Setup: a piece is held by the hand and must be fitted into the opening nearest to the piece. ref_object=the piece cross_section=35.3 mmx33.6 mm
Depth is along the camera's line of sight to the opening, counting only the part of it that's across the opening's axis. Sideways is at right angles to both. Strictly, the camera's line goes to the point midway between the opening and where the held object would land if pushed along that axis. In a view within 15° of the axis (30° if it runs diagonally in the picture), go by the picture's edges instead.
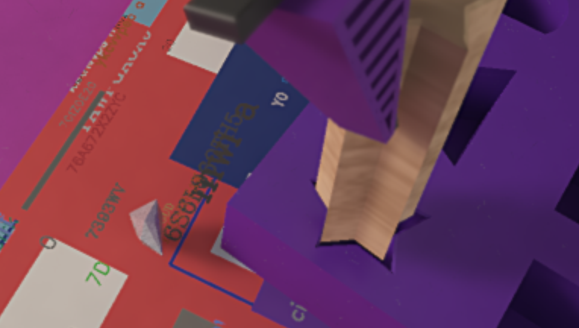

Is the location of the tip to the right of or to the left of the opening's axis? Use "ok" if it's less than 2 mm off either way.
ok
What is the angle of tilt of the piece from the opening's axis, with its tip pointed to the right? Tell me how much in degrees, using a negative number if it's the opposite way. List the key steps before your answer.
Tip at (359, 216)
50 mm back along its center line: (382, 141)
If it were straight, that would be at (396, 147)
The difference has a component of 14.9 px to the left
At about 3.41 px/mm, that's 14.9 / 3.41 = 4.4 mm
Its back end leans asin(4.4 / 50) = 5° that way, so its tip points to the right
Final answer: 5
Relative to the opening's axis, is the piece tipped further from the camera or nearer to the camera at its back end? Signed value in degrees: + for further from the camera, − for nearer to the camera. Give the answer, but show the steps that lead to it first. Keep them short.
If it were straight, the piece would be seen about 29° from end-on
It's seen about 29° from end-on
Its back end leans 29 - 29 = 0°
Final answer: 0
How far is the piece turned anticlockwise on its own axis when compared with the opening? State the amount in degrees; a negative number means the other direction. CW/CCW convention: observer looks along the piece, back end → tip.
0
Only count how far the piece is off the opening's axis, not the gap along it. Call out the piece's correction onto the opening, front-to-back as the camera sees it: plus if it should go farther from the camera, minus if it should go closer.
+8.2 mm
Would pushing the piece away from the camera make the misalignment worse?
No
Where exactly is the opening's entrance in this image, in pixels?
(365, 213)
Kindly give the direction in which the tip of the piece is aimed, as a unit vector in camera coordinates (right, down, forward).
[0.10, 0.58, 0.81]
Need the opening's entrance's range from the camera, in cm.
28.3 cm
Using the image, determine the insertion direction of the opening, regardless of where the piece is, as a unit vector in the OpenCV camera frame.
[0.03, 0.55, 0.84]
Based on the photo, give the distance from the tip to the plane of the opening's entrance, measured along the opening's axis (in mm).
11.2
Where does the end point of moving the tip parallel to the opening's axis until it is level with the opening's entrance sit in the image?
(352, 228)
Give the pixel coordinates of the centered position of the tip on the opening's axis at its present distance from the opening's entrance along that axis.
(372, 201)
